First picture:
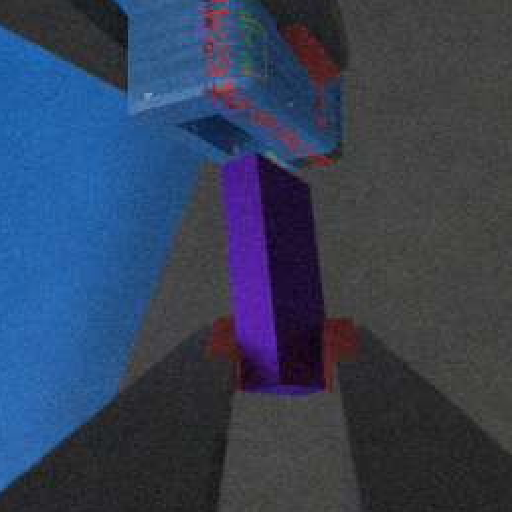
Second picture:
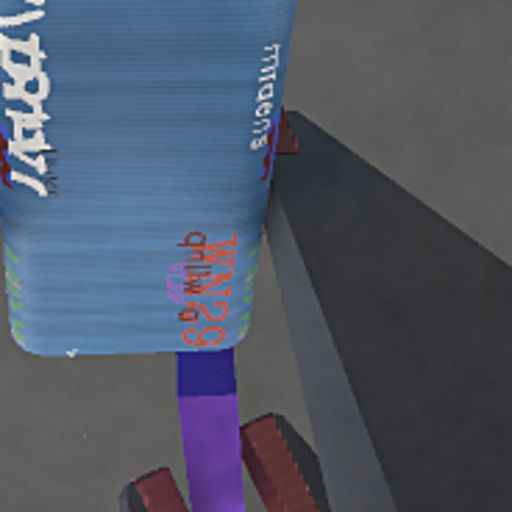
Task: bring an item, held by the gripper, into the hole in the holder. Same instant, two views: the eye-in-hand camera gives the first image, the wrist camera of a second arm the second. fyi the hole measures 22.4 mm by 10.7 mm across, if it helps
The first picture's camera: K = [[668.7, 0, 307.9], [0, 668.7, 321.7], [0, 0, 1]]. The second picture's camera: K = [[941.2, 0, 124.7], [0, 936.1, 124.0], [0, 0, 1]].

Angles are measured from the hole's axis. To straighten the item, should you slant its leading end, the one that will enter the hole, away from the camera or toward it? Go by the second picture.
toward
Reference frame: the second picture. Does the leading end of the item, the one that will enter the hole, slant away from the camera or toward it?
away
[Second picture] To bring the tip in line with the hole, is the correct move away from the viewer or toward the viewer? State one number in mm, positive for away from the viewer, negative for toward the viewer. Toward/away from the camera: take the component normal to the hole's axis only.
6.2
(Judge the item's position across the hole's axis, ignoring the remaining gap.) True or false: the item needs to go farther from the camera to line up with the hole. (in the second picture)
True
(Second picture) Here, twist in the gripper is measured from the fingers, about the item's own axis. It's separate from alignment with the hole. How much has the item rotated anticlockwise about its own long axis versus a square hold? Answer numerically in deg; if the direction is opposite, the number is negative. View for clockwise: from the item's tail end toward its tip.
32
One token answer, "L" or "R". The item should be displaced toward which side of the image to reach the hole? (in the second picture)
L
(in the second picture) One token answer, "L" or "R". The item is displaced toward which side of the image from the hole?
R
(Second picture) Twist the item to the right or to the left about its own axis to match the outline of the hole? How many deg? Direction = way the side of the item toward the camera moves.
4° right
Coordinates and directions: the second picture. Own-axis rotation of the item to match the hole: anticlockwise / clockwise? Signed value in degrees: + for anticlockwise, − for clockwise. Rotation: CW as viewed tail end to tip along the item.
-4
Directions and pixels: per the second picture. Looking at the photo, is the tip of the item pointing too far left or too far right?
It's pointing too far left.
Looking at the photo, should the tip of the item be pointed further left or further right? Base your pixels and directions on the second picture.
It should be pointed further right.
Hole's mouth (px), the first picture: (226, 137)
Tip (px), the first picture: (267, 175)
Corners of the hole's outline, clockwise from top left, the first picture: (174, 124), (219, 113), (272, 149), (232, 157)
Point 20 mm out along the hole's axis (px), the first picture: (227, 227)
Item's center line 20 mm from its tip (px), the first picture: (278, 273)
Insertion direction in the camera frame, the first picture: [-0.03, -0.99, 0.11]
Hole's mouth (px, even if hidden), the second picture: (102, 237)
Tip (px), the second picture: (203, 339)
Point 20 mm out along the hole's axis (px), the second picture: (102, 330)
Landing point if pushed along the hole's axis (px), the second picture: (210, 276)
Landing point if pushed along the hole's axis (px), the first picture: (266, 110)
